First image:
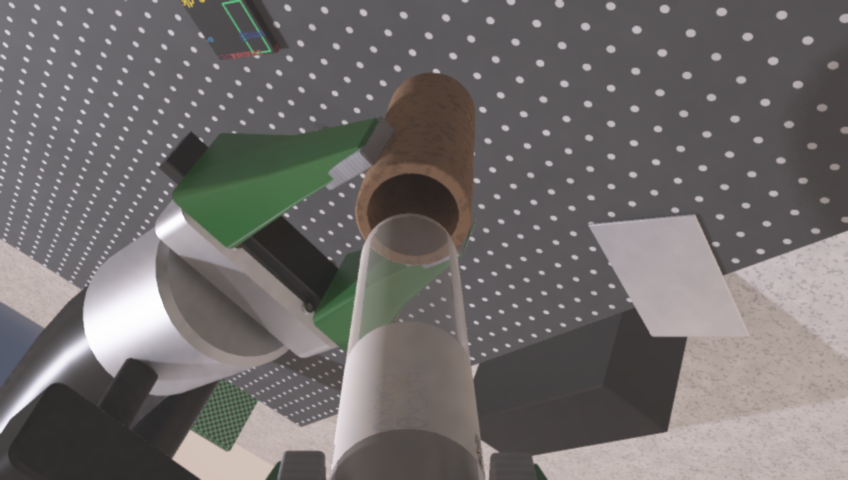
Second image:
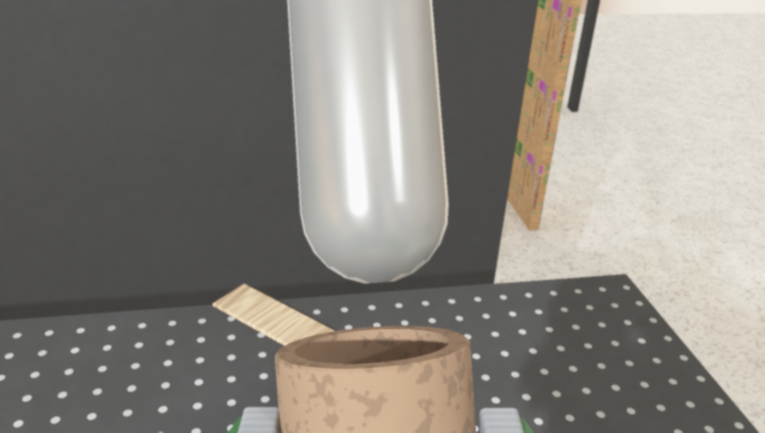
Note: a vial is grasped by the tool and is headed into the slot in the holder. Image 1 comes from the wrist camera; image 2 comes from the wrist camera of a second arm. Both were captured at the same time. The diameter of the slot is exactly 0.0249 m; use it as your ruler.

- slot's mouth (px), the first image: (412, 215)
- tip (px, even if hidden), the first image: (409, 242)
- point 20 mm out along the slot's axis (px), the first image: (406, 252)
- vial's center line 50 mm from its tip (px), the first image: (408, 345)
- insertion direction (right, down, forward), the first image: [0.09, -0.47, 0.88]
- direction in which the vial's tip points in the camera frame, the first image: [0.00, -0.40, 0.92]
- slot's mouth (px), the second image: (372, 344)
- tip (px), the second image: (379, 282)
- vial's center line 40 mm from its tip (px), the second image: (362, 37)
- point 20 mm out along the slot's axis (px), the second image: (363, 221)
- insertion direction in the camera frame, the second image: [0.07, 1.00, 0.02]
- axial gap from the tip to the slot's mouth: 1.02 cm
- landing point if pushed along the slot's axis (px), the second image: (383, 346)
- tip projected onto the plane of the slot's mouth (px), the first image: (412, 223)
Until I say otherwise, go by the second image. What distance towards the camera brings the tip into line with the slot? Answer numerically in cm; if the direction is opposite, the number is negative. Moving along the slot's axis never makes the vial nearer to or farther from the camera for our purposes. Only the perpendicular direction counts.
-0.17
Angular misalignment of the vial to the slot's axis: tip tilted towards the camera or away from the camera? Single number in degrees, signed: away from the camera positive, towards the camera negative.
-6.6
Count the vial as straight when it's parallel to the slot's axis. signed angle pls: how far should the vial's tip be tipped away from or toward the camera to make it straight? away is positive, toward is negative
+6.6°
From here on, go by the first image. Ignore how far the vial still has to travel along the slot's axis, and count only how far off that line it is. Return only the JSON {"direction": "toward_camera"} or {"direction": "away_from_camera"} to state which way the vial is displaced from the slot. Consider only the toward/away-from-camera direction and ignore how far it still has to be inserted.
{"direction": "away_from_camera"}
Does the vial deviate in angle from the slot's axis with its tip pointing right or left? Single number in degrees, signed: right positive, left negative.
-4.1
